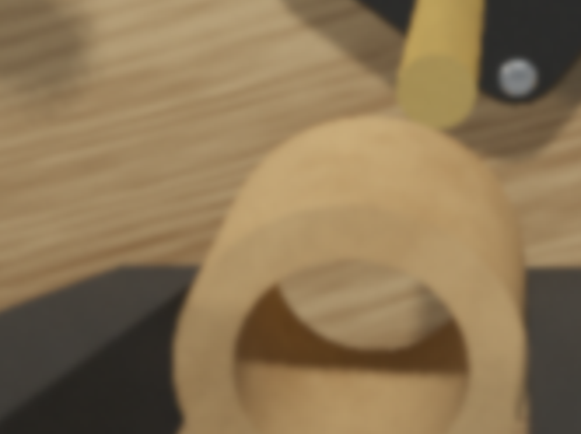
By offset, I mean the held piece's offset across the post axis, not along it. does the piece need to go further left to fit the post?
no

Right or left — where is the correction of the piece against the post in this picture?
Right

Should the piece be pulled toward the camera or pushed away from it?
pulled
